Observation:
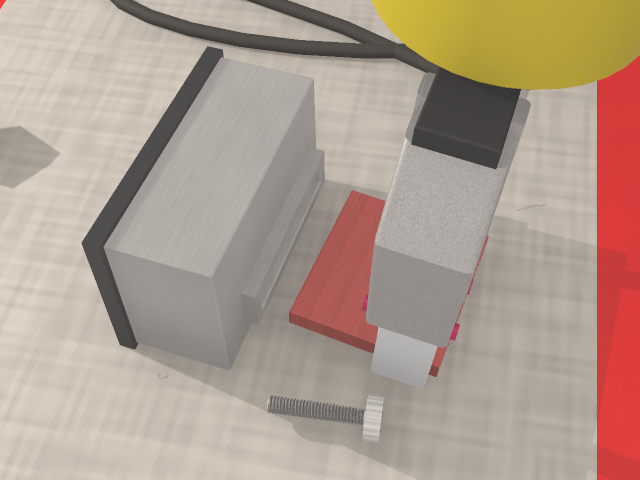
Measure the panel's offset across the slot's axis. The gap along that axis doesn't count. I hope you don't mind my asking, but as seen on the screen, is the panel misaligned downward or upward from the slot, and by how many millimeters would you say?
Downward, 3.7 mm
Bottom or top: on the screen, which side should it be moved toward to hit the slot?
top
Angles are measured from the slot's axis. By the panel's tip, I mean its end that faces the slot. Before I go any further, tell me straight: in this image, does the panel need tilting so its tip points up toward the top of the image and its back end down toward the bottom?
No
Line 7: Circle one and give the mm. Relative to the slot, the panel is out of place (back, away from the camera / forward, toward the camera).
Back, away from the camera, 5.6 mm
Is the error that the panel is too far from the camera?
Yes
